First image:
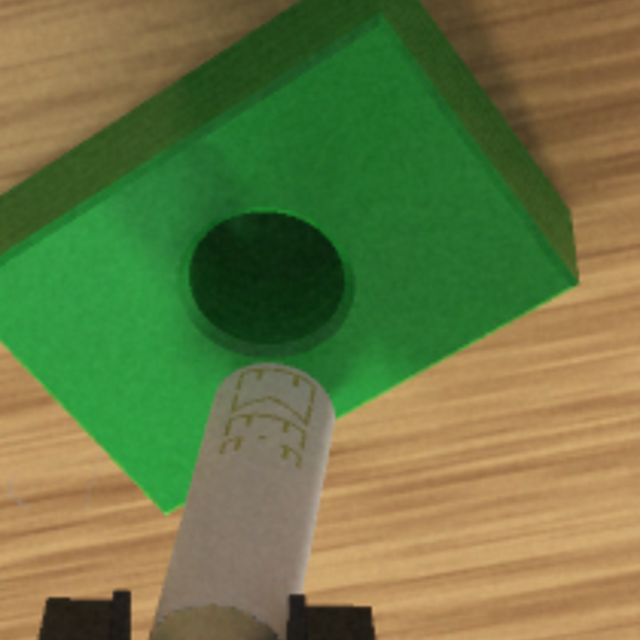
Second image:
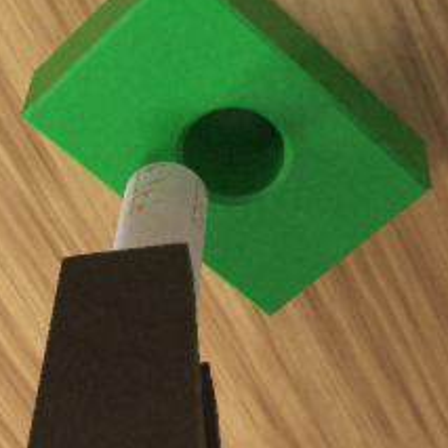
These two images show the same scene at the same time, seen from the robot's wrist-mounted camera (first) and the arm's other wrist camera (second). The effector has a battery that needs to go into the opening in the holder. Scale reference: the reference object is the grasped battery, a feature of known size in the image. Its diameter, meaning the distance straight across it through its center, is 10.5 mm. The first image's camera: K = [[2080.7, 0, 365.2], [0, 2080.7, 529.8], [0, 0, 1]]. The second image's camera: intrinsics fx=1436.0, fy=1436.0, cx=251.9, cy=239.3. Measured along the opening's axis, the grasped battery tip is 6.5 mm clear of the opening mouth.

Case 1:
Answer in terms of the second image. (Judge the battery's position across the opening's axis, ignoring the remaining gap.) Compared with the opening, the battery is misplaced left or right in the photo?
Left
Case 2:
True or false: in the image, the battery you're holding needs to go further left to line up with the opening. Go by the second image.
False
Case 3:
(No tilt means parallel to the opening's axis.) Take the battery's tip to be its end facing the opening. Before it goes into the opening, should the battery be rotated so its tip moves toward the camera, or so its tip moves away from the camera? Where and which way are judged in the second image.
It should be rotated so its tip moves toward the camera.
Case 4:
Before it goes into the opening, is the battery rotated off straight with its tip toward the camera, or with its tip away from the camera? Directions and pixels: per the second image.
It's rotated with its tip away from the camera.
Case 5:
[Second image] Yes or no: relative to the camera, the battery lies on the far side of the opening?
Yes
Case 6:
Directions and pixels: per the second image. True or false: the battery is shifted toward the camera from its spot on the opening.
False
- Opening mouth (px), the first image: (266, 285)
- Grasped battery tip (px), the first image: (274, 411)
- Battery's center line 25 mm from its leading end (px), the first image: (230, 600)
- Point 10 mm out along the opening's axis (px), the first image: (260, 351)
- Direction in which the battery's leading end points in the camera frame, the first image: [0.10, -0.62, 0.78]
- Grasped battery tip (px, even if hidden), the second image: (166, 198)
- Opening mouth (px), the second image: (233, 156)
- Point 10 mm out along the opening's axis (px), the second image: (231, 197)
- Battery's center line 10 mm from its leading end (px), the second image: (160, 236)
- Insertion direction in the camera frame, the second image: [0.01, -0.56, 0.83]
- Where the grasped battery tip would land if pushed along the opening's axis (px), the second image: (169, 171)
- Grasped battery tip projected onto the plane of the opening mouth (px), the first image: (277, 368)
